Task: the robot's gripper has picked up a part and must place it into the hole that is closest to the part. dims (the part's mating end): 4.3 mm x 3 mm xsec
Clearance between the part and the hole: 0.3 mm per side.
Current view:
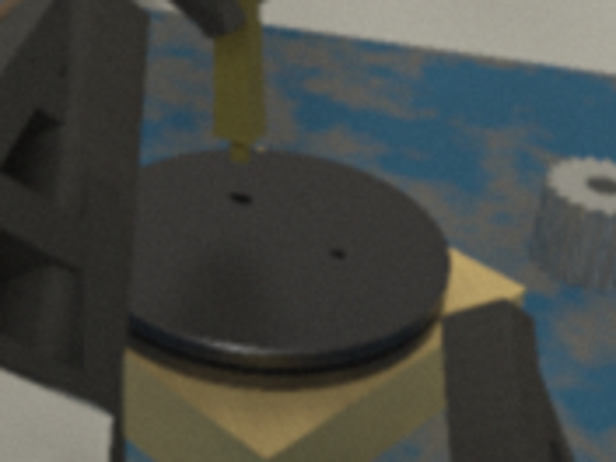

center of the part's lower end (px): (240, 158)
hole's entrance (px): (240, 198)
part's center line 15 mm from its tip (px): (238, 90)
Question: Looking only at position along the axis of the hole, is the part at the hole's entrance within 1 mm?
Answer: no
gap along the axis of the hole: 11.7 mm
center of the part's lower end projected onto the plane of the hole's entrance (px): (236, 208)
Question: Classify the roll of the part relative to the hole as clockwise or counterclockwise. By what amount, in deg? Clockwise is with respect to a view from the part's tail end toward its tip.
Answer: Can't tell exactly from this view: probably between 23.0° clockwise and 52.0° counterclockwise. I'd look again from closer, or from another side.
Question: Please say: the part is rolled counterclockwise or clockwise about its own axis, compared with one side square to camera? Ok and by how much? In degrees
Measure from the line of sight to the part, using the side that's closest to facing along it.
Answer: Can't tell exactly from this view: somewhere between 46.0° clockwise and 30.0° counterclockwise. A closer look or another angle would help.
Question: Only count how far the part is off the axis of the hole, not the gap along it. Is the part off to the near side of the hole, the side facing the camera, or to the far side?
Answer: near
